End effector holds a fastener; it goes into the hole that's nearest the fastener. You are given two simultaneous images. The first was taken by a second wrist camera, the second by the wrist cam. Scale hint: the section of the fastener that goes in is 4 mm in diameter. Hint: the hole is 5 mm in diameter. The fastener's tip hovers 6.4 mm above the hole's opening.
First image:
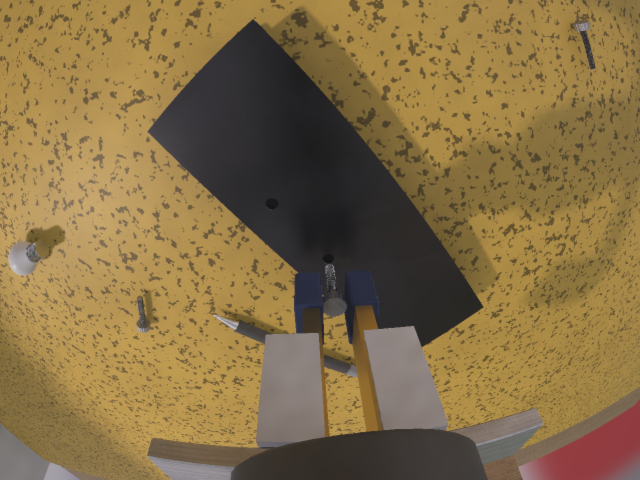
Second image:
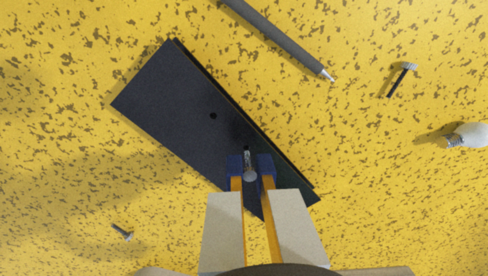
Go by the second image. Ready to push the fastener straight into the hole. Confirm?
Yes. It's lined up and straight, so push it straight in.
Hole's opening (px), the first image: (328, 259)
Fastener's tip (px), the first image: (329, 267)
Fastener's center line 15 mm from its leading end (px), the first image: (332, 288)
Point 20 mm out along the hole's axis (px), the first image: (331, 286)
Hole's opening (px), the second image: (246, 148)
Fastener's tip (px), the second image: (246, 152)
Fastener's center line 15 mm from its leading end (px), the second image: (248, 165)
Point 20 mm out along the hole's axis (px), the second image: (248, 163)
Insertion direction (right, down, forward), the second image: [-0.05, -0.49, 0.87]
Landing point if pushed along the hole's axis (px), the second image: (246, 147)
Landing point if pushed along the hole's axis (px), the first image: (328, 259)
